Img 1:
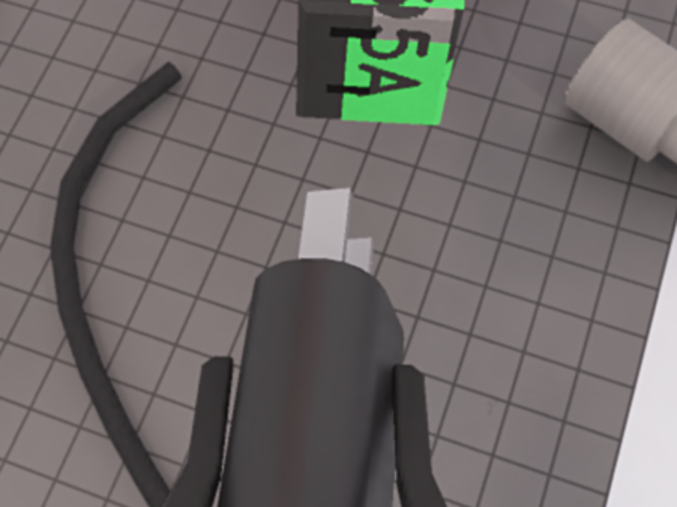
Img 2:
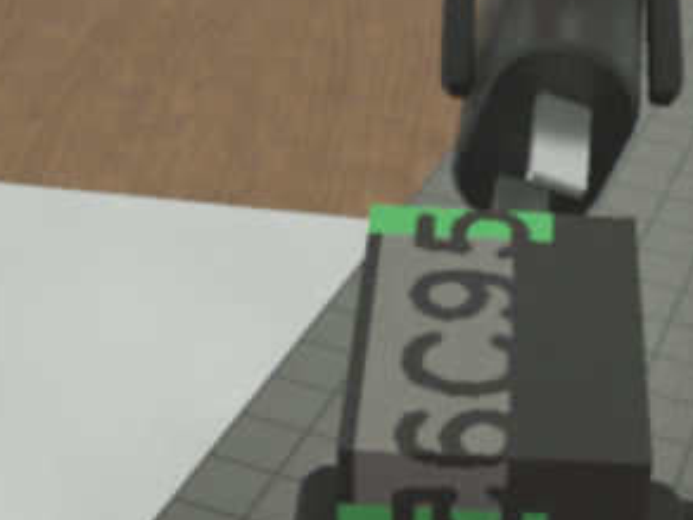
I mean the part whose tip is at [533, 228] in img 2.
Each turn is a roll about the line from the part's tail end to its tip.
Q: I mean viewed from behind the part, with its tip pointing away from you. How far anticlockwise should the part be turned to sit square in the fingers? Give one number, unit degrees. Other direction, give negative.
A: -18
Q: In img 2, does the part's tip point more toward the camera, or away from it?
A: toward
